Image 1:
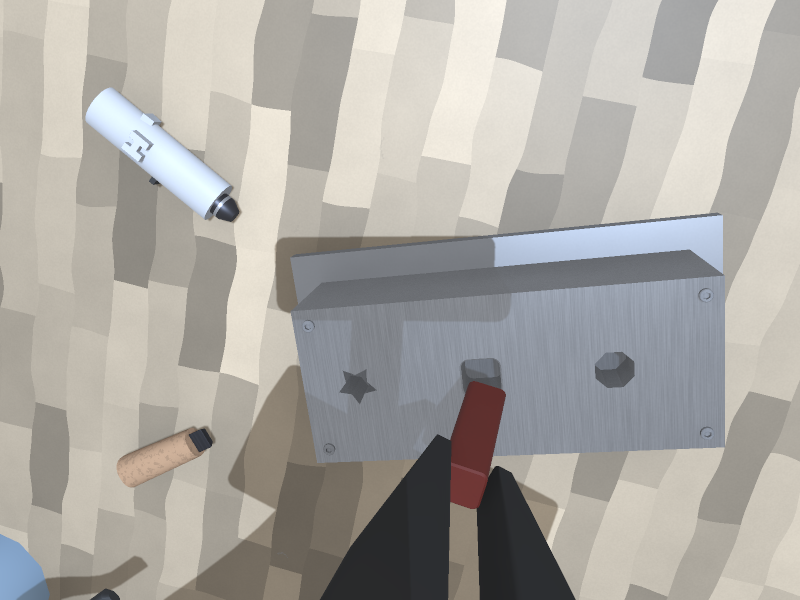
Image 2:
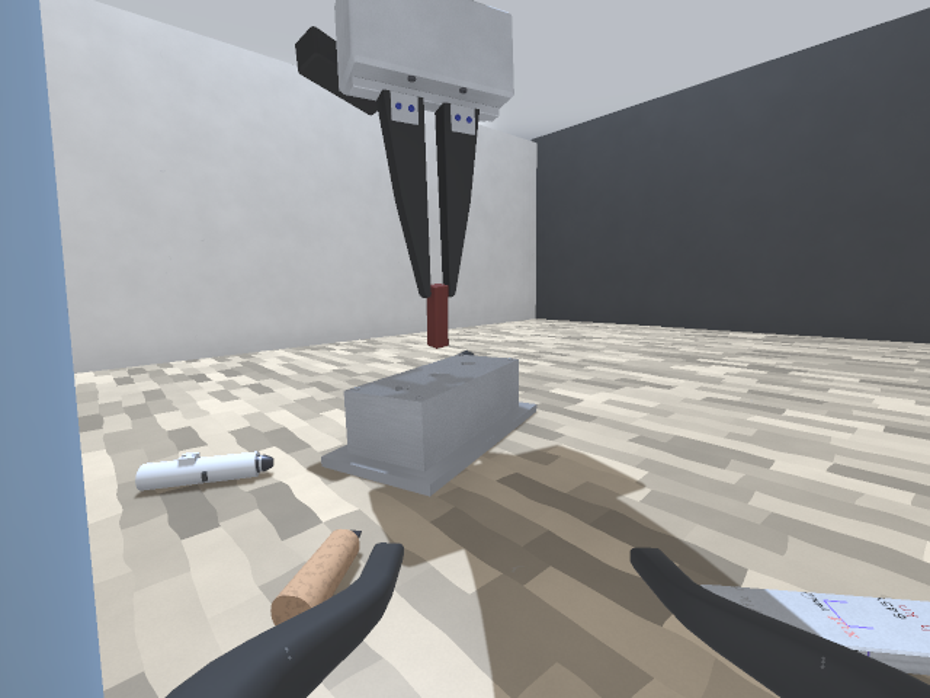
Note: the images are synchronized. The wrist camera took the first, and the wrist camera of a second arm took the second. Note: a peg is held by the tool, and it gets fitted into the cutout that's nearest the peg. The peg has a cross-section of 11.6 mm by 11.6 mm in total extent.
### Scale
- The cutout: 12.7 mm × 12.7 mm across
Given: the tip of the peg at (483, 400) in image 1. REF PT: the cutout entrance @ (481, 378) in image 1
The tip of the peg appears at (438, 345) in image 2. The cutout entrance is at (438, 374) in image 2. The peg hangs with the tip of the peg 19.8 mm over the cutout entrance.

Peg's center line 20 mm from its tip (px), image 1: (473, 437)
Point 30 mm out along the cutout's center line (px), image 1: (477, 418)
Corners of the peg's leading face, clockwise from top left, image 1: (471, 380), (505, 391), (496, 419), (462, 409)
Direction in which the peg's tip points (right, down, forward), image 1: [0.25, -0.37, 0.89]
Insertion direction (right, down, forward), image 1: [0.15, -0.27, 0.95]
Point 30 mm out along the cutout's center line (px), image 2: (437, 331)
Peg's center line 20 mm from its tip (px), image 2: (437, 317)
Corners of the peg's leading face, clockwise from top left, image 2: (427, 345), (439, 342), (448, 346), (436, 348)
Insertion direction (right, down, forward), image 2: [0.02, 0.99, 0.16]
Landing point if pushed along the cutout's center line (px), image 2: (438, 373)
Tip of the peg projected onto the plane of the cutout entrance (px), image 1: (485, 375)

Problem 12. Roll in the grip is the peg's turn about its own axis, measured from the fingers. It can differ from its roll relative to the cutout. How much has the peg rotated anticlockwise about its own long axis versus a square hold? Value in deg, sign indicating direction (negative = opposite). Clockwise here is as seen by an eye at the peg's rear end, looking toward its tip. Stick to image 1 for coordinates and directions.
14

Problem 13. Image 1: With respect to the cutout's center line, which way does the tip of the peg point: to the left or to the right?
Right

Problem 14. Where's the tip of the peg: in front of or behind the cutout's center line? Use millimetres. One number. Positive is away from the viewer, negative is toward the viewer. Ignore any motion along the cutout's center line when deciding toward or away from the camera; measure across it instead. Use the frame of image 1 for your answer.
-1.1

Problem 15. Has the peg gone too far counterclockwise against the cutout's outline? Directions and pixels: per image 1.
No

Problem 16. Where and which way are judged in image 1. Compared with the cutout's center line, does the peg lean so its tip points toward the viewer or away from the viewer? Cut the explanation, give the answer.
Toward

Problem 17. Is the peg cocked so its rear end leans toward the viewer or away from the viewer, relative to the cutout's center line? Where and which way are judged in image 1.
Away
